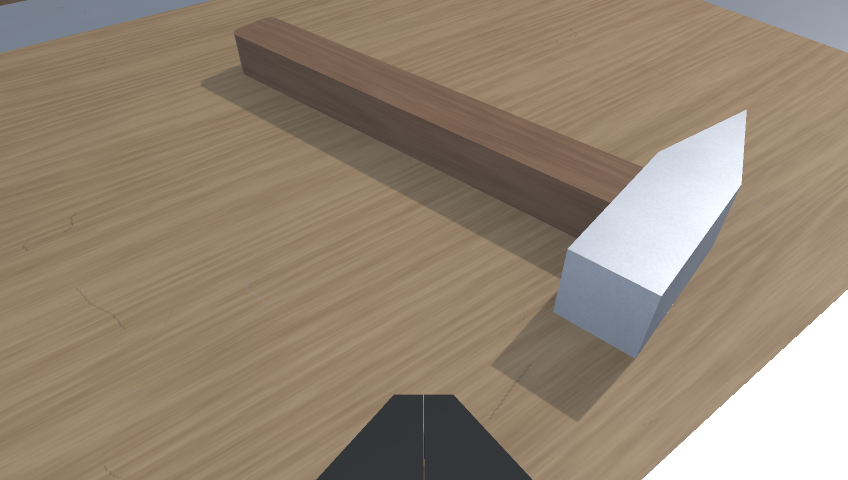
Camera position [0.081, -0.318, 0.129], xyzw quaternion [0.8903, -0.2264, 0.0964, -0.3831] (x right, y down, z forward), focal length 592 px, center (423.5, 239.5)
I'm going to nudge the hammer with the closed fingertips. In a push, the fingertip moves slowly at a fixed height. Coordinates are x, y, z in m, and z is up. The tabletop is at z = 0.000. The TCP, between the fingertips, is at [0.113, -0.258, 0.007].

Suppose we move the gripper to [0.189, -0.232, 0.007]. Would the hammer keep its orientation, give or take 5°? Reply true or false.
true

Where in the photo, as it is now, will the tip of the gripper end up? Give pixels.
[605, 243]
